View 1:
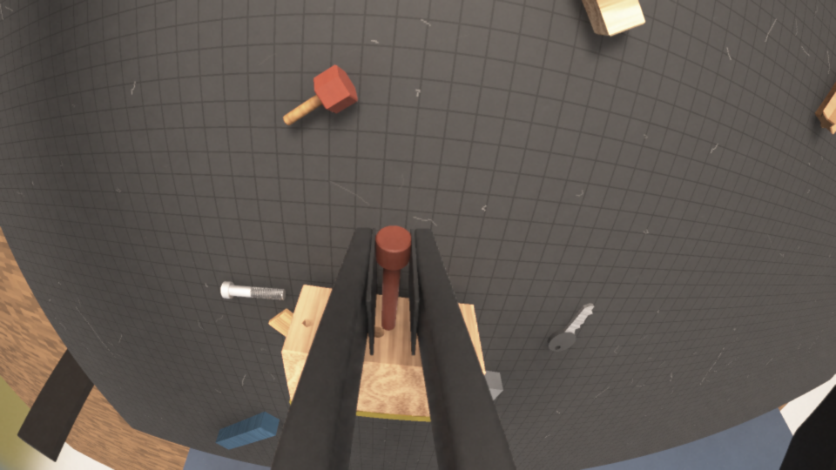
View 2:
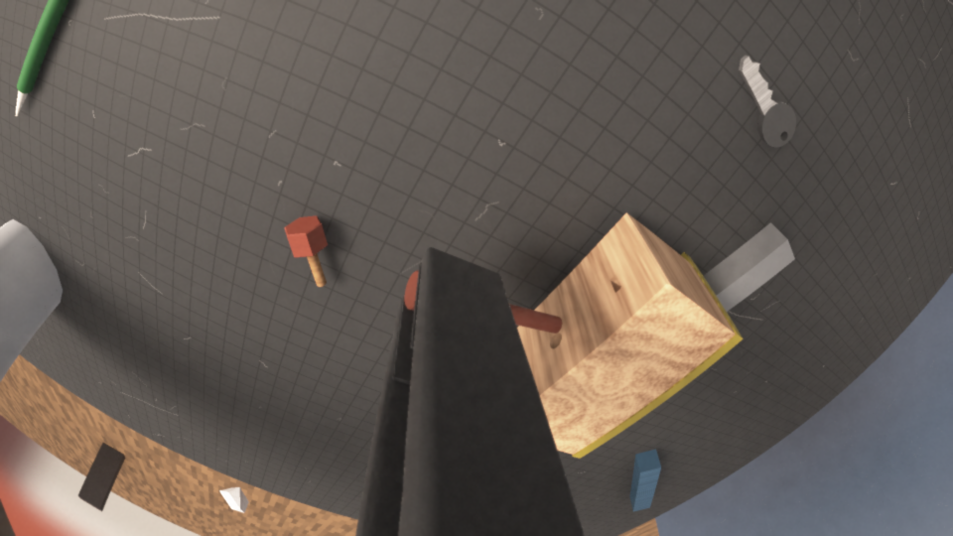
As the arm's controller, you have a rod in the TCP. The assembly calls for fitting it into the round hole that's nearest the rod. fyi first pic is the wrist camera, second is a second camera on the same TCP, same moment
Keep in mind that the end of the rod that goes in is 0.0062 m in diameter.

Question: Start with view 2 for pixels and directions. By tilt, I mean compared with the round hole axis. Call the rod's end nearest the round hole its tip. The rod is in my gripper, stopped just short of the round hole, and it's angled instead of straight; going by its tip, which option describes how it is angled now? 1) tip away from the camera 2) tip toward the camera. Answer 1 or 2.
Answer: 1

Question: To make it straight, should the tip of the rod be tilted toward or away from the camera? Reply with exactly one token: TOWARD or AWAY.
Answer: TOWARD

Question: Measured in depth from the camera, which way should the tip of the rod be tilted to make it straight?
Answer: Toward the camera

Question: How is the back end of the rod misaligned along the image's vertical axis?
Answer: Tilted down

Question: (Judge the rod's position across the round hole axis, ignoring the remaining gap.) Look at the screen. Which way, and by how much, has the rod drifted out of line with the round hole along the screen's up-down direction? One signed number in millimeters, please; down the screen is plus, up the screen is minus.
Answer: -5 mm

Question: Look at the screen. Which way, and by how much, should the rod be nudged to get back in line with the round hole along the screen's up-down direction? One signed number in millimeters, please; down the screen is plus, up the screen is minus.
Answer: +5 mm
